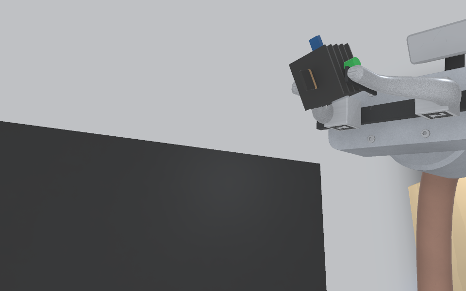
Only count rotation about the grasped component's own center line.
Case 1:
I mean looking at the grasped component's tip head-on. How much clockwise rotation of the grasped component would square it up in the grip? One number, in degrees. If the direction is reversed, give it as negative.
10.8

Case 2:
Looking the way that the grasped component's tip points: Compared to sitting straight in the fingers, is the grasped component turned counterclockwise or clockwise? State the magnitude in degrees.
Clockwise, 10.8°
